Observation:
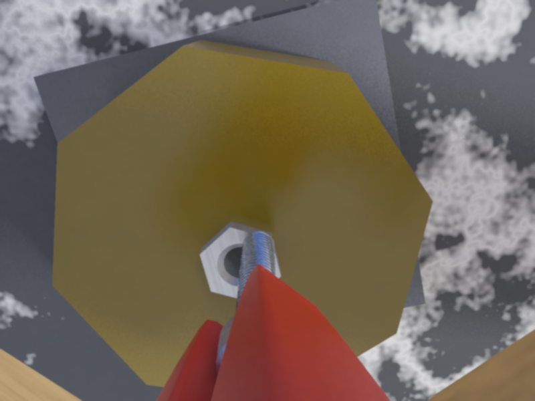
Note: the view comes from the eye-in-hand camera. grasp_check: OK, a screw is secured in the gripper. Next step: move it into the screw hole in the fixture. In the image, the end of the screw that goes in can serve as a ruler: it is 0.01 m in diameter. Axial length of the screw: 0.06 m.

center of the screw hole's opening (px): [240, 265]
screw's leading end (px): [258, 245]
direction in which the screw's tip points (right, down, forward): [0.00, -0.34, 0.94]
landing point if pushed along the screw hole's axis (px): [258, 242]
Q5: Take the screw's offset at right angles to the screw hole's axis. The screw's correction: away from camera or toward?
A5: Away from the camera.
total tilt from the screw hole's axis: 1°
